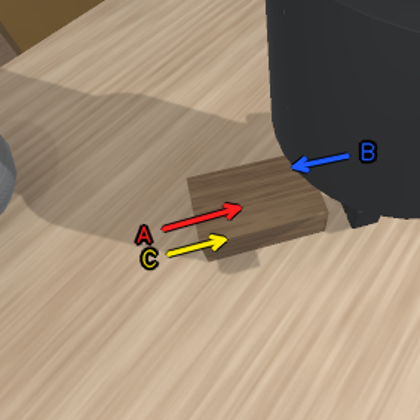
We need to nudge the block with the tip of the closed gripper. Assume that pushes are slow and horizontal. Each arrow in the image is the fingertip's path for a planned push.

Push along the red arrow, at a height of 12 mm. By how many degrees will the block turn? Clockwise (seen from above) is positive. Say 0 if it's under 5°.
0
